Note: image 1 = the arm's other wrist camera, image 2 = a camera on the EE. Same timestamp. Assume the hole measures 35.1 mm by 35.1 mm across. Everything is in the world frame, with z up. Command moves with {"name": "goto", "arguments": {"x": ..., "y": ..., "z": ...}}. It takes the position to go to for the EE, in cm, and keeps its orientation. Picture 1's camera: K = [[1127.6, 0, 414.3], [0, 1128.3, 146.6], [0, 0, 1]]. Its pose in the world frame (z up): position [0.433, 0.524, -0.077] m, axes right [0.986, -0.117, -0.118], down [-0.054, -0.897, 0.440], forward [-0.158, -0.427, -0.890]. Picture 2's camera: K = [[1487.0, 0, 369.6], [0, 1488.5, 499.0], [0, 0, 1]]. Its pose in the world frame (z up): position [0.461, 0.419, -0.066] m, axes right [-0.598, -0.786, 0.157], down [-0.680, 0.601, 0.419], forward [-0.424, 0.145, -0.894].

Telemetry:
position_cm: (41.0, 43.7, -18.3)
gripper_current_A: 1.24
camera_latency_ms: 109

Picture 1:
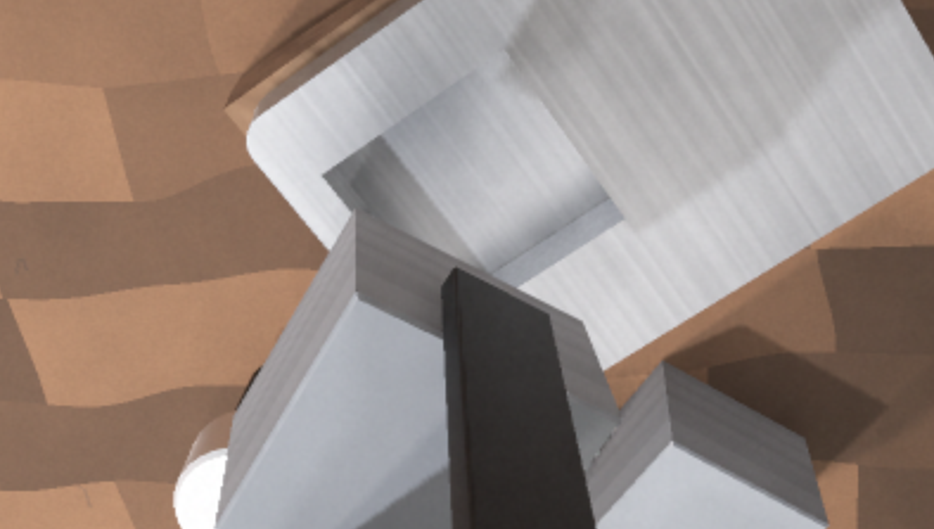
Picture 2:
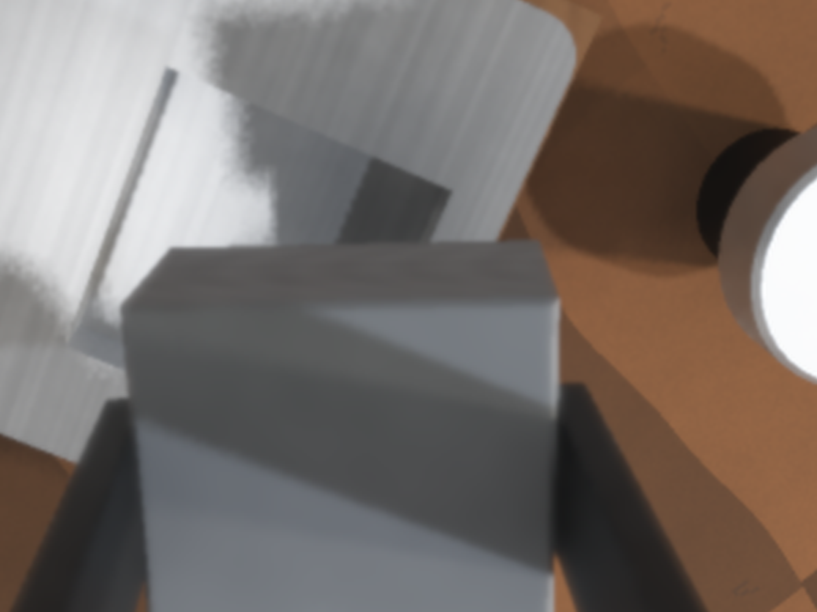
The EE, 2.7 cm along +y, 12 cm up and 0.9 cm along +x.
{"name": "goto", "arguments": {"x": 41.9, "y": 46.4, "z": -6.3}}
